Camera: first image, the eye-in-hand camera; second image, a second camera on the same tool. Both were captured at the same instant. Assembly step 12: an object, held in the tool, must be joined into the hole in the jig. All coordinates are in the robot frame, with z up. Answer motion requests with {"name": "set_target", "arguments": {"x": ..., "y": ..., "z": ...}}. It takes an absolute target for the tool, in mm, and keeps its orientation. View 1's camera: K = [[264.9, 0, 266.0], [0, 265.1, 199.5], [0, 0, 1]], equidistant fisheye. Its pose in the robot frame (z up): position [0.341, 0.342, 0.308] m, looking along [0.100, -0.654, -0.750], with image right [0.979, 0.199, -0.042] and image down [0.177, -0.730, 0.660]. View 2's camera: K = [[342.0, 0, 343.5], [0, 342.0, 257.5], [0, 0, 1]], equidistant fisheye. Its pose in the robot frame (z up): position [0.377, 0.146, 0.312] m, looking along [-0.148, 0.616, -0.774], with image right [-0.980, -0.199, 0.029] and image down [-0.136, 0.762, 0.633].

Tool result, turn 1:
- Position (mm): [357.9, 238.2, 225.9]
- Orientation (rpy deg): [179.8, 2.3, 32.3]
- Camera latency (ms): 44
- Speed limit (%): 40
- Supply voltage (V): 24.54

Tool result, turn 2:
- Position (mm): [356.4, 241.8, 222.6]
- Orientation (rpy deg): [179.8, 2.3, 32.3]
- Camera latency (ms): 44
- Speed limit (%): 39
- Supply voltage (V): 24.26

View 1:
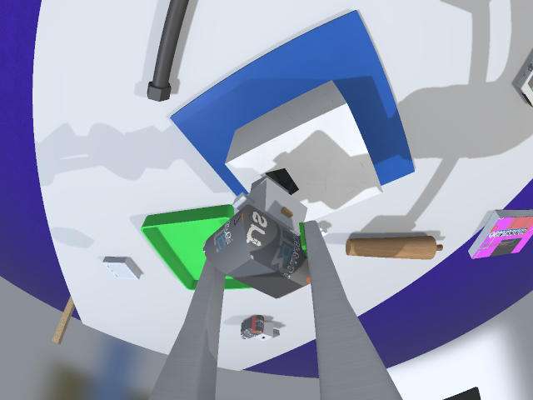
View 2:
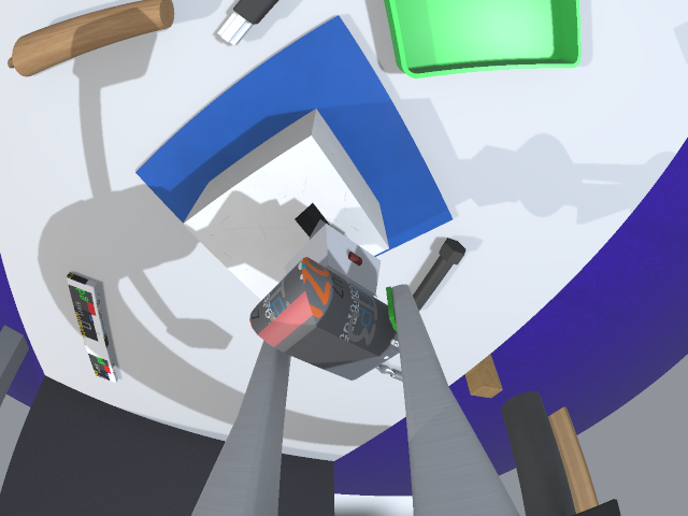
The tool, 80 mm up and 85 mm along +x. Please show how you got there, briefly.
Now at [356.4, 241.8, 222.6]
Move by [85.0, 0.0, 80.0]
x: 356.4 + 85.0 = 441.4
y: 241.8 + 0.0 = 241.8
z: 222.6 + 80.0 = 302.6
Answer: {"name": "set_target", "arguments": {"x": 441.4, "y": 241.8, "z": 302.6}}
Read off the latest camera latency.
44 ms
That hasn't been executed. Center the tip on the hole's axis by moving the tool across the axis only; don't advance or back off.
{"name": "set_target", "arguments": {"x": 363.9, "y": 241.6, "z": 222.6}}
